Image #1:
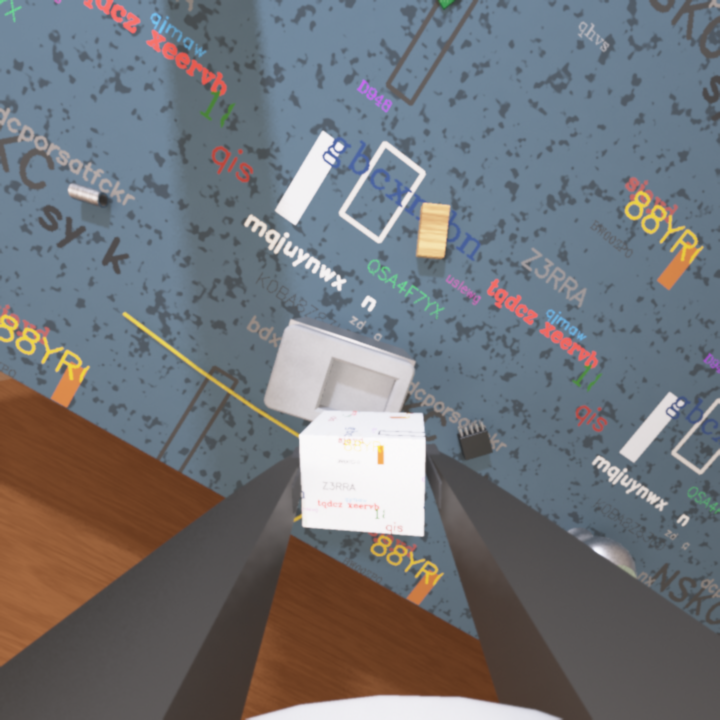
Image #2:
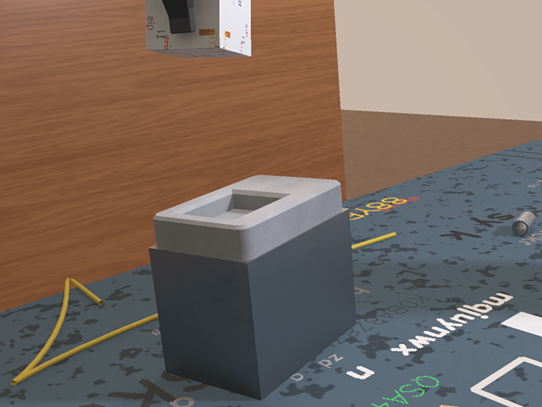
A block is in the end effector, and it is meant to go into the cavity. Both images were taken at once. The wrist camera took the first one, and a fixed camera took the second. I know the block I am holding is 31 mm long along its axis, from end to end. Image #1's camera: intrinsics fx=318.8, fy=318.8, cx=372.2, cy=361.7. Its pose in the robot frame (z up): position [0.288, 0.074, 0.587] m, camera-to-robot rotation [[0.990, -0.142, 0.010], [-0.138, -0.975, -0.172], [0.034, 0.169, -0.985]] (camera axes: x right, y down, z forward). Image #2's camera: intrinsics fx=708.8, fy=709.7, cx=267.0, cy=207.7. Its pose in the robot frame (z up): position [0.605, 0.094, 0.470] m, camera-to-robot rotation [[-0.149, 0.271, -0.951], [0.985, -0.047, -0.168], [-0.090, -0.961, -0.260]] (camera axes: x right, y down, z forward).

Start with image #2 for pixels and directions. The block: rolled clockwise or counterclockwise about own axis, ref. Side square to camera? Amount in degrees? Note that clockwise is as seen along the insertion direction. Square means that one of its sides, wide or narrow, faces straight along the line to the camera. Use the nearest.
clockwise, 21.8 degrees
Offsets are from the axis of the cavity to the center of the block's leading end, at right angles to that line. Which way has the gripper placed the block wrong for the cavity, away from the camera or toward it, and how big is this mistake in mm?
Toward the camera, 6 mm.
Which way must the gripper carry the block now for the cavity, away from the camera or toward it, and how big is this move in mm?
Away from the camera, 6 mm.
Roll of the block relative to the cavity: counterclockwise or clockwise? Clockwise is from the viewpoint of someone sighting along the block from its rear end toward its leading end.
counterclockwise
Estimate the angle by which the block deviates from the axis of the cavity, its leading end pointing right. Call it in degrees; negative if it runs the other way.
-5.8
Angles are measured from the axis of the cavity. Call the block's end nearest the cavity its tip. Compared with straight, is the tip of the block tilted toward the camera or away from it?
The tip is tilted 7.6° toward the camera.
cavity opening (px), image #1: (357, 394)
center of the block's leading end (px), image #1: (372, 449)
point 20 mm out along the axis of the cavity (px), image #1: (356, 404)
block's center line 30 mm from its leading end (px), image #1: (361, 483)
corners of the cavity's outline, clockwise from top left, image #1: (333, 360), (396, 380), (379, 428), (317, 409)
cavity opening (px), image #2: (232, 203)
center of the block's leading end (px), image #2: (201, 53)
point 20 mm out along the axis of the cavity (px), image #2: (228, 163)
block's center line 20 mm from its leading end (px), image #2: (200, 8)
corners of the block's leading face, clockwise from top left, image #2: (146, 50), (219, 48), (250, 56), (185, 58)
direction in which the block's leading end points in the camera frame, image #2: [0.00, 0.99, 0.12]
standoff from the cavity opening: 73 mm
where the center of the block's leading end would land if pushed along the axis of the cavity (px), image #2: (218, 207)
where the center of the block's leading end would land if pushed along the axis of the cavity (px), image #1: (368, 401)
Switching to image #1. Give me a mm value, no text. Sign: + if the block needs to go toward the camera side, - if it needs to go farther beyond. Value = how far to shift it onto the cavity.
5
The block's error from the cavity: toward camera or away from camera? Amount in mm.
Away from camera, 5 mm.
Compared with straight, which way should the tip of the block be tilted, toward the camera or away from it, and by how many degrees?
Toward the camera, 2.7°
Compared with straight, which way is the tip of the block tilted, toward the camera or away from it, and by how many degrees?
Away from the camera, 2.7°
